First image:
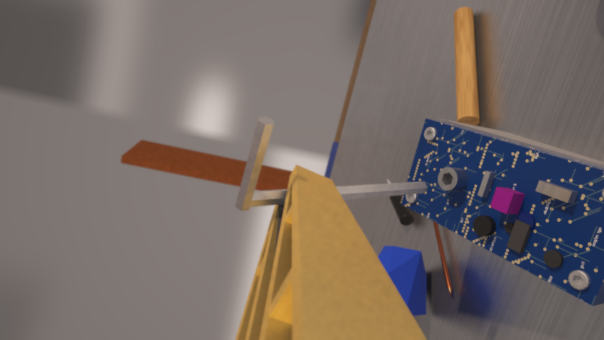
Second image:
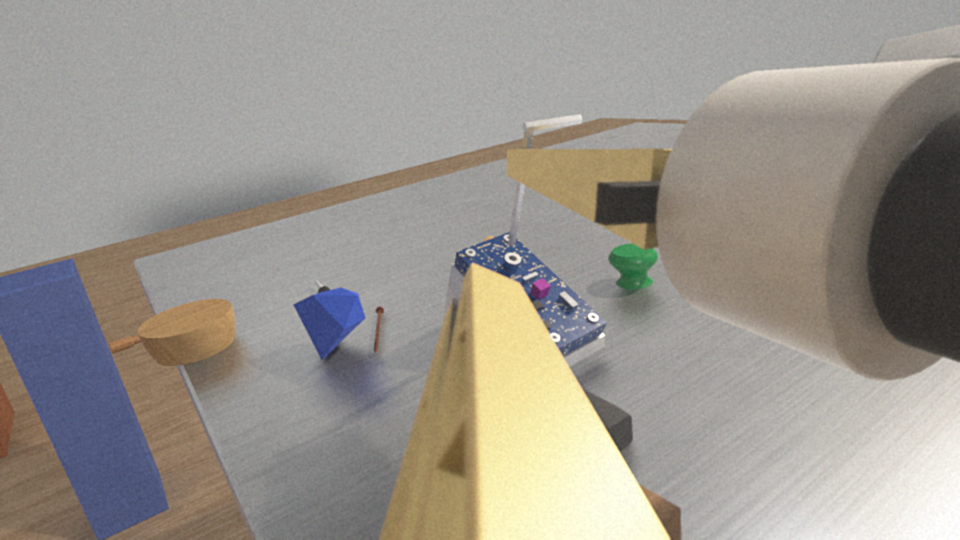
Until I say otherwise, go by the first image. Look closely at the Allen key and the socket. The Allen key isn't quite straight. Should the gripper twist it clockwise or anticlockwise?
anticlockwise
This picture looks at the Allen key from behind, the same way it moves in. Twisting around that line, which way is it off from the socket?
Clockwise.
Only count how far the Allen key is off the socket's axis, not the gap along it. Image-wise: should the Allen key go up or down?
Up
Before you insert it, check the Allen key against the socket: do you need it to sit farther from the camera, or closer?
Closer
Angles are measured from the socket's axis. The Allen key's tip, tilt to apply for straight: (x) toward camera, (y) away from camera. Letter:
y
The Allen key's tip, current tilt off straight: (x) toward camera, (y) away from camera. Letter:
x
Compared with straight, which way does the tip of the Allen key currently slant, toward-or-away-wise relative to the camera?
Toward the camera
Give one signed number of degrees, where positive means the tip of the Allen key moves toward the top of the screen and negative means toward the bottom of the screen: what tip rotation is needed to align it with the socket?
-5
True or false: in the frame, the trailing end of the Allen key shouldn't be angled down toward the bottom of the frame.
True
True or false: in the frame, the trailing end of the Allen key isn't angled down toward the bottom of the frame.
False
